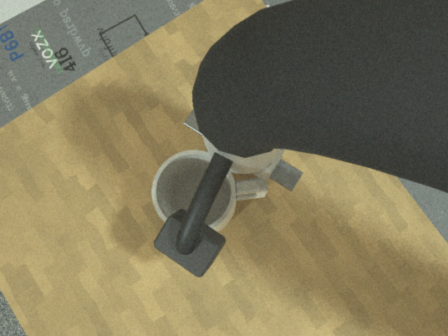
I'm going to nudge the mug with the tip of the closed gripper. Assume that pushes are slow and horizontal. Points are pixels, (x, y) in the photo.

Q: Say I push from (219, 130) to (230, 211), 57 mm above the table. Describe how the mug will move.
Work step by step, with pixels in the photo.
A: In the photo, it goes mostly down.
The center of mass is at (205, 196).
The push's line passes right of the center of mass.
Pushing down, right of the center of mass, turns it clockwise.
Answer: It slides, and turns clockwise by about 40° (seen from above).
